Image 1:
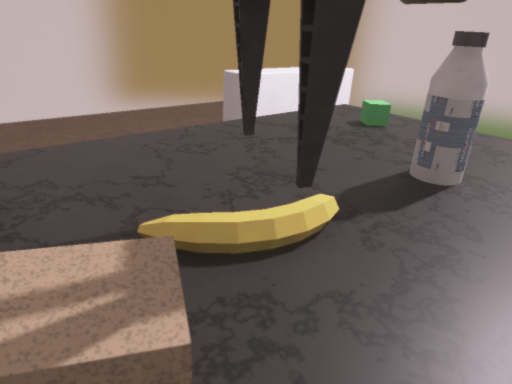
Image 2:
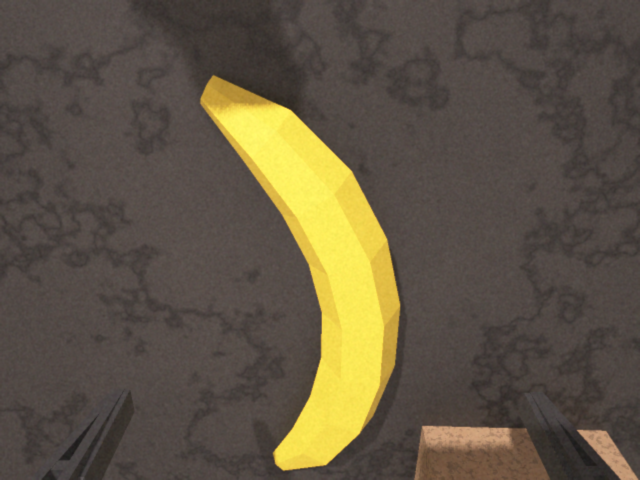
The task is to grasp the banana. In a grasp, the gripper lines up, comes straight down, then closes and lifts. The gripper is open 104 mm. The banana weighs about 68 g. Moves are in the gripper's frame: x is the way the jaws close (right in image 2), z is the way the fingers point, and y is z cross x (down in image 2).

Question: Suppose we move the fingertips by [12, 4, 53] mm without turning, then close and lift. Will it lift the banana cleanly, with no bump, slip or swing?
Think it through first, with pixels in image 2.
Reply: Open fingertips: [218, 306] and [500, 307]
Their height above the table: 10 mm
Way in: clear.
The fingers overlap it by 15 mm from their tips.
Width at the pads: 28 mm
Once gripped, the pads press on it about 5° from head-on.
Weight: about 68 g
Center of mass: [333, 310], 10 mm horizontally from the middle of where it's gripped
The pads can hold that.
Answer: Yes

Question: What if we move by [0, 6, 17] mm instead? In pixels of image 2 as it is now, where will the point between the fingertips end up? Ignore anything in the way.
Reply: [325, 375]

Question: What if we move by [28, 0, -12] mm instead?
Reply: [441, 436]

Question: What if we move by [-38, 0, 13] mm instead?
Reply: [195, 369]

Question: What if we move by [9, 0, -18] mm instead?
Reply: [365, 456]

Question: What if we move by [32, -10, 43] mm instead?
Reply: [420, 288]

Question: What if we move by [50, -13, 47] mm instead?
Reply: [472, 276]

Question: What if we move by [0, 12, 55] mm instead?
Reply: [326, 323]
